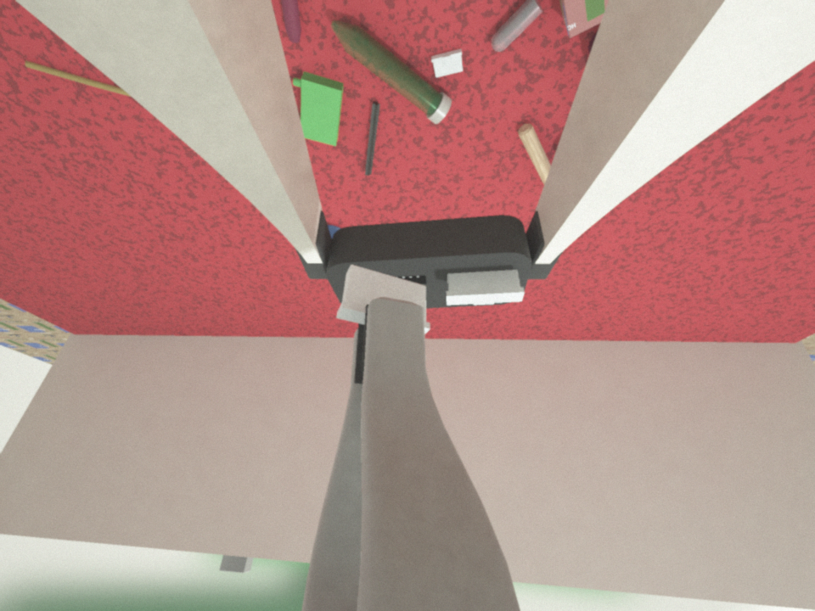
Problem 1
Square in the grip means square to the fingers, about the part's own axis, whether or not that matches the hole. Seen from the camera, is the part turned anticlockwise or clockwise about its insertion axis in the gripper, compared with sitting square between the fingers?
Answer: Clockwise
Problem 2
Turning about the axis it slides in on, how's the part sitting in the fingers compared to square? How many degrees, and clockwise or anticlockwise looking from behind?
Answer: 5 degrees clockwise
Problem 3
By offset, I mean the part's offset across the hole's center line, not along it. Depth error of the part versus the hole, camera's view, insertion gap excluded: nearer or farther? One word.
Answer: nearer
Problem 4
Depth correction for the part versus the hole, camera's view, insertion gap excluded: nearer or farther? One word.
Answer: farther
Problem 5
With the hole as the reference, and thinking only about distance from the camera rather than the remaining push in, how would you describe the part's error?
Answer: Closer to the camera than the target
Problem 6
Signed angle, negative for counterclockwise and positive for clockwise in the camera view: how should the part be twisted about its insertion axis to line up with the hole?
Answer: -31°
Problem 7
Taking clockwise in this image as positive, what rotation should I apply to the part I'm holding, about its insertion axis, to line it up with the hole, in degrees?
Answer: -31°
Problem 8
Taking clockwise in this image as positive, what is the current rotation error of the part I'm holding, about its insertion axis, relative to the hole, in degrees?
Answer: +31°
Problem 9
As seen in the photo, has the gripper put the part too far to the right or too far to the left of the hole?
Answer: It has put it too far to the left.
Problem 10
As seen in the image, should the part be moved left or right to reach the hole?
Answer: Right
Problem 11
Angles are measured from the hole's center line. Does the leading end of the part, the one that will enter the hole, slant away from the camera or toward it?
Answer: away
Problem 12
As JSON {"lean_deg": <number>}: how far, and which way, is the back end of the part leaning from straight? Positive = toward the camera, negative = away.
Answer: {"lean_deg": 3}
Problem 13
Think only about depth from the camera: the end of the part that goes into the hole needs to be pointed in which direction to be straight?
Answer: Toward the camera
